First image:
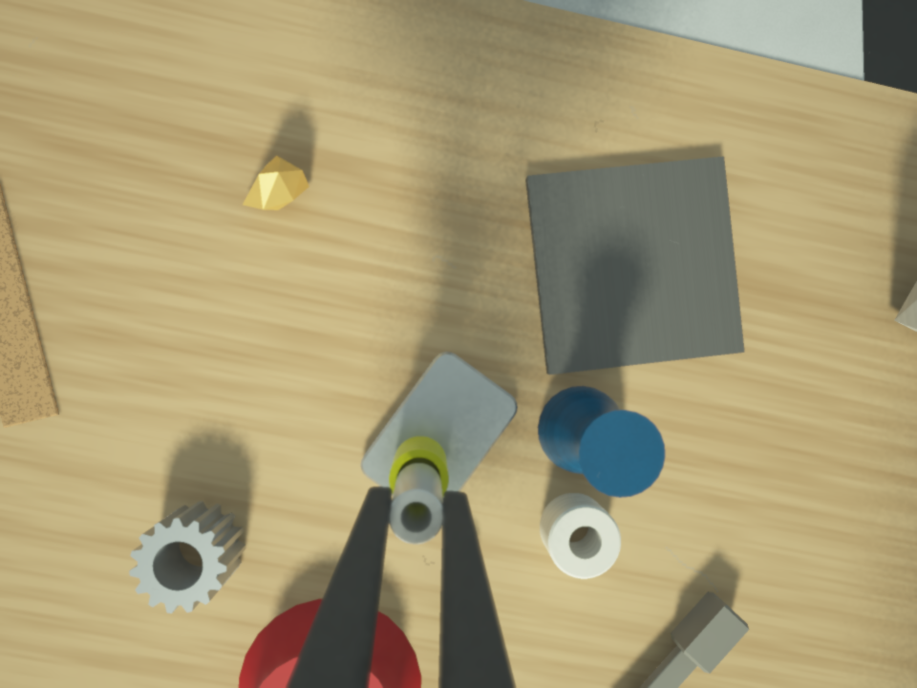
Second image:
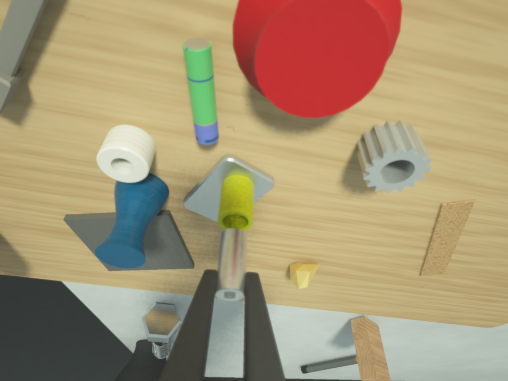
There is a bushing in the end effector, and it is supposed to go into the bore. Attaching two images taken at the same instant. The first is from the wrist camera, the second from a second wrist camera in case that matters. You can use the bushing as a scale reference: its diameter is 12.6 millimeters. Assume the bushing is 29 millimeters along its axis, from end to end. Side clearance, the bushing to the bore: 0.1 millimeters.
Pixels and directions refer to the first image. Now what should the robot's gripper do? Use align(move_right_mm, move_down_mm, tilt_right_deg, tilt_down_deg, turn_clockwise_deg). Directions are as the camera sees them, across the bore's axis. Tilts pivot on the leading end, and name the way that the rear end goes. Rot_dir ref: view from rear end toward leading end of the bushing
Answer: align(0.0, 0.0, 0, 0, 0)
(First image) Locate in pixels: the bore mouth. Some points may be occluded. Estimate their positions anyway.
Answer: (418, 479)
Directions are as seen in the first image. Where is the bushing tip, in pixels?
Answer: (418, 485)
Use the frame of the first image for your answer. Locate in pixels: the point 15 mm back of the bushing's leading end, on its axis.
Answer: (417, 500)
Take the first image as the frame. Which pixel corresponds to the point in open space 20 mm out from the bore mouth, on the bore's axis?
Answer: (417, 497)
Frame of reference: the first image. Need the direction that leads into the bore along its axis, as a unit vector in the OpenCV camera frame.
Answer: [-0.05, -0.01, 1.00]
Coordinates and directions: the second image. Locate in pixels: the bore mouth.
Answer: (235, 222)
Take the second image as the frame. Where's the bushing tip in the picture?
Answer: (234, 235)
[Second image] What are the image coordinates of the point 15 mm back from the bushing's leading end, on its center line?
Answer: (232, 264)
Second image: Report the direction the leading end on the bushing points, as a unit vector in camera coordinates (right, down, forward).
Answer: [0.02, -0.75, 0.66]
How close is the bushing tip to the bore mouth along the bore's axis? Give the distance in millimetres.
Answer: 7.6 mm
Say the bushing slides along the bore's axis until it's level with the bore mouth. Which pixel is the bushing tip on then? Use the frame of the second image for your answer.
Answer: (235, 222)
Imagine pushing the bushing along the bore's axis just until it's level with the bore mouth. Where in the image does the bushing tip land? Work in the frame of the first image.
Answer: (418, 479)
